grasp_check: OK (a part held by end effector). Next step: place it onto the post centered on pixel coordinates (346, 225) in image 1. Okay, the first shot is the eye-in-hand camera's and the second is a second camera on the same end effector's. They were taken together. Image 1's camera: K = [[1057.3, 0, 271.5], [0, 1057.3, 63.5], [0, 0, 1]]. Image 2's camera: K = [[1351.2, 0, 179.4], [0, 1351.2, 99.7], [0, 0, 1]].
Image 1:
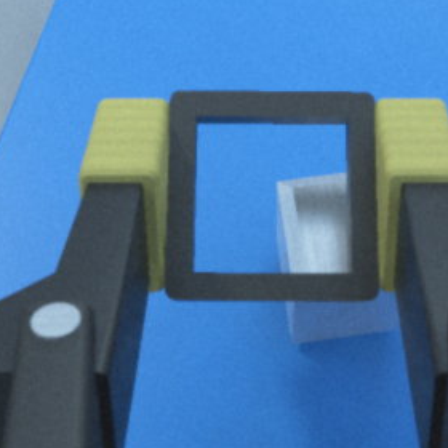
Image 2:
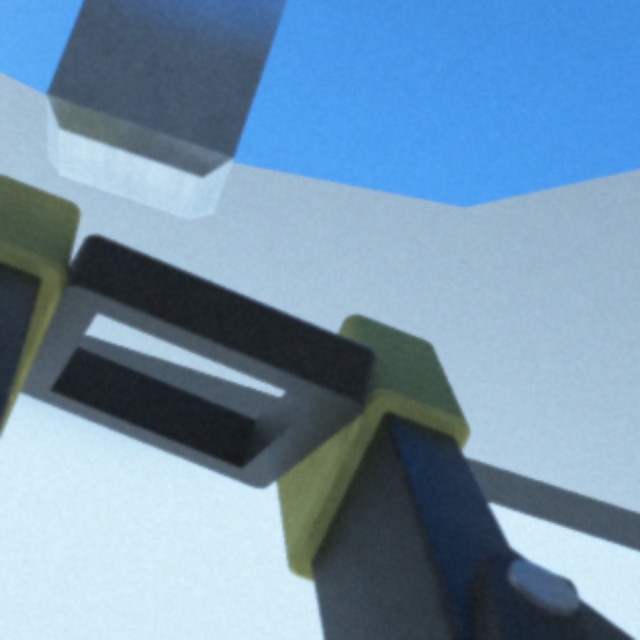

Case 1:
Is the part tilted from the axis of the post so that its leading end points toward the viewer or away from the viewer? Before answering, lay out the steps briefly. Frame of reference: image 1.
If it were straight, the part would be seen about 20° from end-on
It's seen about 7° from end-on
Its tail end leans 20 - 7 = 13° toward the viewer, so its leading end points away from the viewer
=> away
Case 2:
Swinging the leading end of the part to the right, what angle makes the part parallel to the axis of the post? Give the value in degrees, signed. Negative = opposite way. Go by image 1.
+3
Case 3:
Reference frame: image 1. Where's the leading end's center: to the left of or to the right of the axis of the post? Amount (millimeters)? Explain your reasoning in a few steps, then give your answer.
Leading end at (271, 198), post at (346, 225)
Gap along the axis ≈ 12.8 mm
Pushed straight on, it lands at (271, 230)
Its miss has a component of 74.2 px to the left
Scale that way ≈ 7.13 px/mm
Offset = 74.2 / 7.13 = 10.4 mm
=> left, 10.4 mm
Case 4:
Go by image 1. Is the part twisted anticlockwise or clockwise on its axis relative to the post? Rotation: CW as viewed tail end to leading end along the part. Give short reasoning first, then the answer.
Across its leading end, its midline runs from (170, 197) to (372, 198)
Matched to the post, that would run from (170, 211) to (370, 184)
So it's rolled about 8° clockwise
=> clockwise
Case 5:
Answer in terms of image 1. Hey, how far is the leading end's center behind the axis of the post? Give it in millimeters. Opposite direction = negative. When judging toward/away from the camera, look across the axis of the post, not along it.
-1.7
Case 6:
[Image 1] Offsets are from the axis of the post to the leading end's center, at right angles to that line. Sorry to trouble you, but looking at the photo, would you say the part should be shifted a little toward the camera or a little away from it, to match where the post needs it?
away
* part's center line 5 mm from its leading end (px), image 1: (272, 193)
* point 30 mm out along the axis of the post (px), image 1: (362, 141)
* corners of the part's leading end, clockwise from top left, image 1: (172, 98), (370, 100), (374, 302), (167, 301)
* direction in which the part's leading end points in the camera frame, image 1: [-0.03, 0.25, 0.97]
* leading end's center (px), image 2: (191, 345)
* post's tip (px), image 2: (127, 176)
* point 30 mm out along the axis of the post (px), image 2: (11, 495)
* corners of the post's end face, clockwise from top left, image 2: (59, 129), (203, 178), (189, 219), (60, 175)
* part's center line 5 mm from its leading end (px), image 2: (175, 396)
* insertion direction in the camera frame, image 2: [0.31, -0.88, 0.36]
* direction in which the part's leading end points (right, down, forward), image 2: [0.29, -0.77, 0.56]
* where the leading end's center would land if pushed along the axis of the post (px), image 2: (234, 216)
